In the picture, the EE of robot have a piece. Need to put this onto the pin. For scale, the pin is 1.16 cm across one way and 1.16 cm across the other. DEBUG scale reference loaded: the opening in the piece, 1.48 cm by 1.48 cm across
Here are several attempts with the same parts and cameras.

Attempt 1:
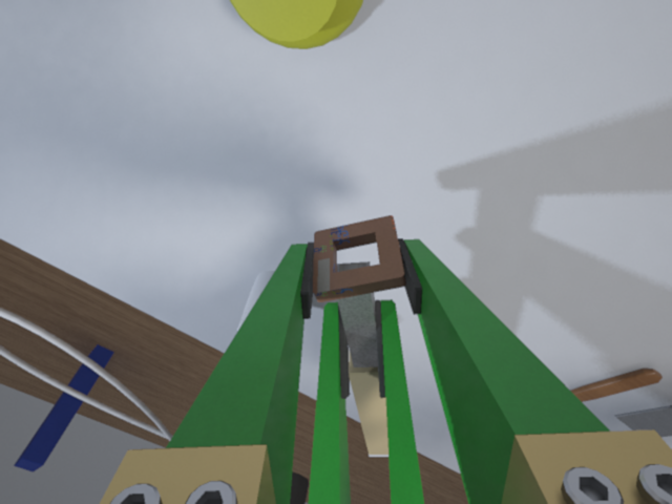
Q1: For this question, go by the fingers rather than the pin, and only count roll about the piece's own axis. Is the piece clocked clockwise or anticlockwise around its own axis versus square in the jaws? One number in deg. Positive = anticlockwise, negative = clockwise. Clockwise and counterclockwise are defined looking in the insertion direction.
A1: 0

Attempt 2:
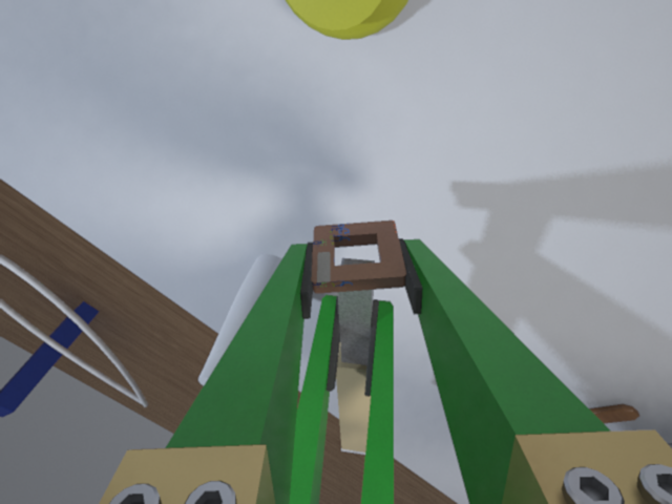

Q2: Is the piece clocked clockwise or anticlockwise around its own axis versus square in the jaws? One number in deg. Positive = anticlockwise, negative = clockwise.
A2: 0

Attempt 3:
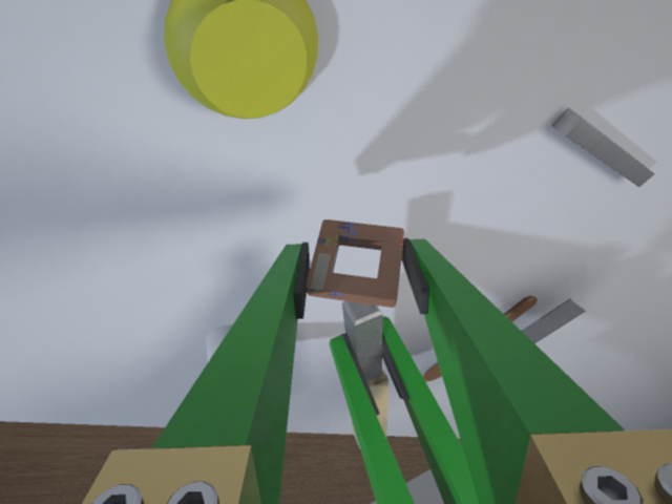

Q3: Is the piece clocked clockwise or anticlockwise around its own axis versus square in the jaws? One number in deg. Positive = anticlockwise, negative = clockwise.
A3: -12

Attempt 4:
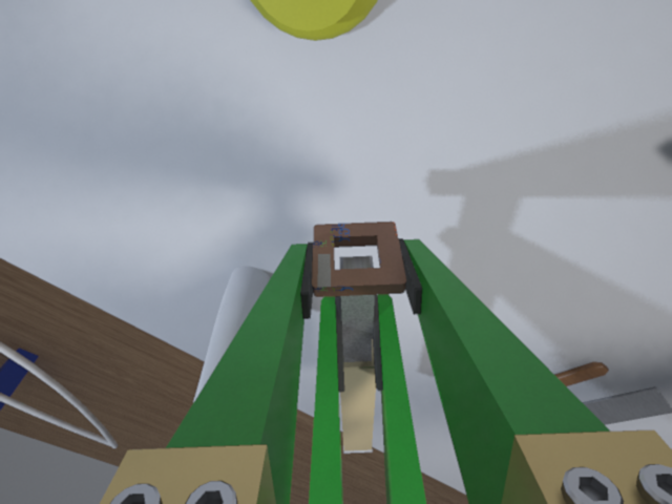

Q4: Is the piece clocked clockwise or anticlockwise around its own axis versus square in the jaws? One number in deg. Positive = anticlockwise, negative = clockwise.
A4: 0

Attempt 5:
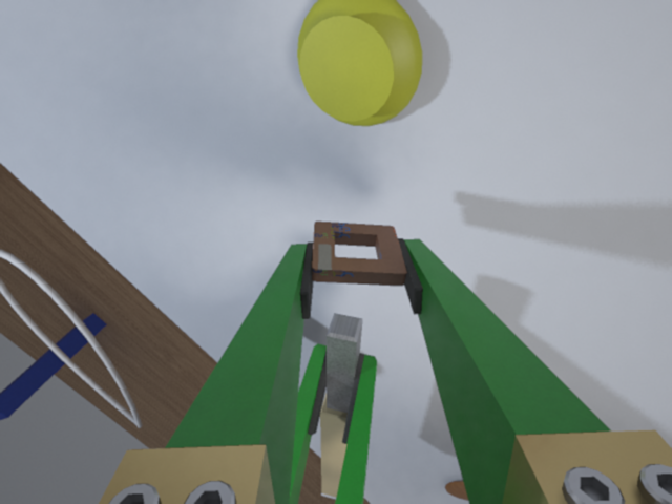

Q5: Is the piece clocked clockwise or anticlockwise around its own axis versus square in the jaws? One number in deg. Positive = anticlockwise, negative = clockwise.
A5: 1

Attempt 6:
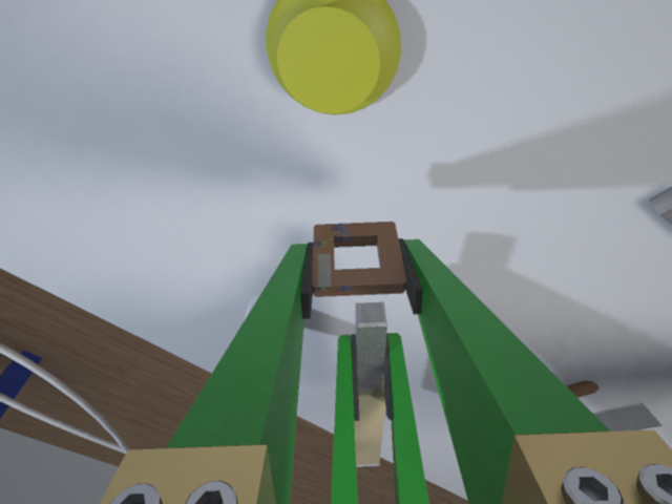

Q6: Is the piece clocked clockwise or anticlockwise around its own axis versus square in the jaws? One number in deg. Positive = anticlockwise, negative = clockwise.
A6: 0

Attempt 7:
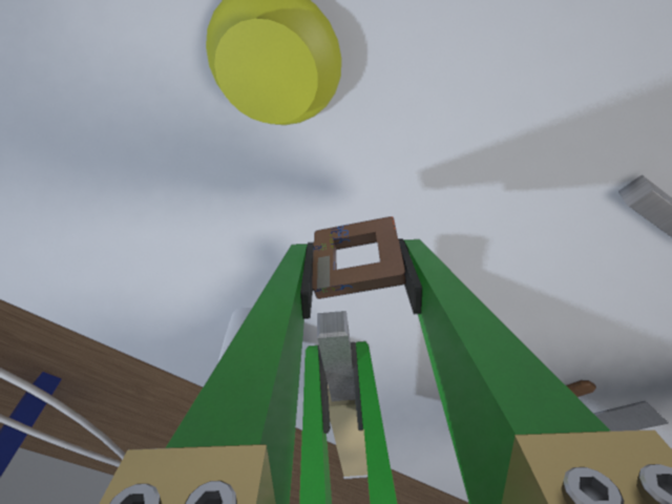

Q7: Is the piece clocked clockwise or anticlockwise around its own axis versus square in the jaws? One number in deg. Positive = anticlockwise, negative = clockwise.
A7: 0

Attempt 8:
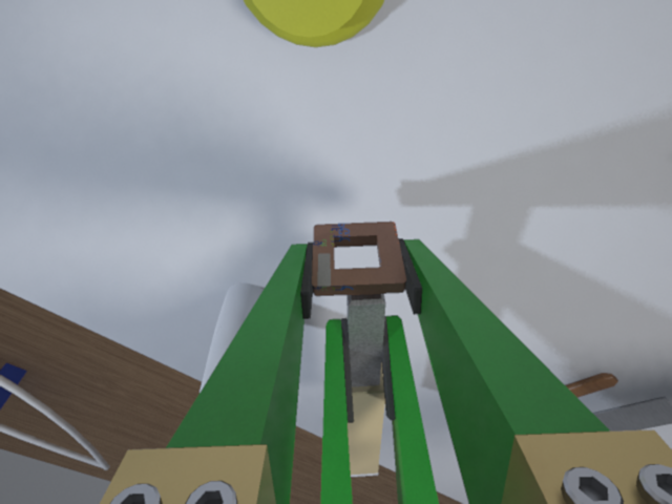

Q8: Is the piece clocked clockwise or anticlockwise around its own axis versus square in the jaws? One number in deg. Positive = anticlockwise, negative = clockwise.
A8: 0
